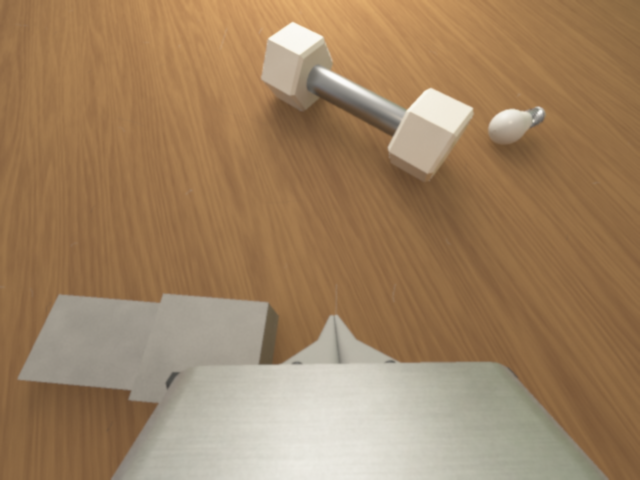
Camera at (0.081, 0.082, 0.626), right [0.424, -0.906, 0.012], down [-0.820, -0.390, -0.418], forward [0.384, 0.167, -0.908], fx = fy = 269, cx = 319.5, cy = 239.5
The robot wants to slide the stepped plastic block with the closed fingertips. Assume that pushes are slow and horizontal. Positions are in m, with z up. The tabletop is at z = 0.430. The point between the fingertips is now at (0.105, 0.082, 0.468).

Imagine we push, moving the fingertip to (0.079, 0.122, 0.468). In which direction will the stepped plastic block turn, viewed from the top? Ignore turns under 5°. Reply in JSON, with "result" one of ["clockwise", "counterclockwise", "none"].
{"result": "none"}
